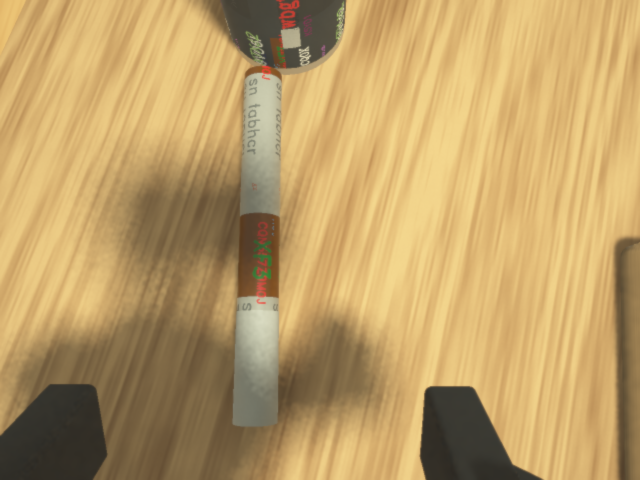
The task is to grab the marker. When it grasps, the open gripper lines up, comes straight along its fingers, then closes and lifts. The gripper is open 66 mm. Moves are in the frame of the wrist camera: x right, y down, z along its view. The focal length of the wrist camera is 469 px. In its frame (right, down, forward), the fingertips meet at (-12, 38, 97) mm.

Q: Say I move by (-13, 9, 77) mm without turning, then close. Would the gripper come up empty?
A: No.

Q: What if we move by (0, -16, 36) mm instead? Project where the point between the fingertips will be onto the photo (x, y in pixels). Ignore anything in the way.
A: (277, 317)
